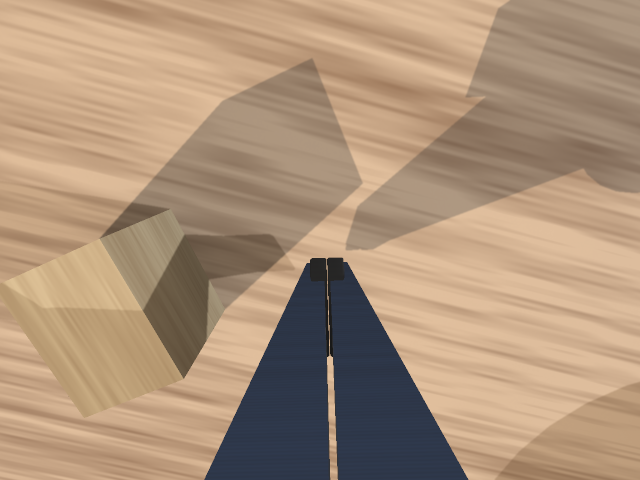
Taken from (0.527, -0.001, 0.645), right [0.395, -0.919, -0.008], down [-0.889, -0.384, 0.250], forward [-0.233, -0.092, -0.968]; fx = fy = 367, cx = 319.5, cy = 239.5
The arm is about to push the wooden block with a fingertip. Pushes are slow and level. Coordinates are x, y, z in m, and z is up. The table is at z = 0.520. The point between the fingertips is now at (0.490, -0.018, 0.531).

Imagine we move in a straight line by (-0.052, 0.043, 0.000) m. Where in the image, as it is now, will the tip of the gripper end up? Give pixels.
(155, 355)

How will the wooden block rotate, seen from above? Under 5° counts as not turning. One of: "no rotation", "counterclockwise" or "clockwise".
clockwise

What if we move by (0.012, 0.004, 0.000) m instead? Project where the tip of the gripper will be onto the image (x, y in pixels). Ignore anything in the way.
(331, 234)
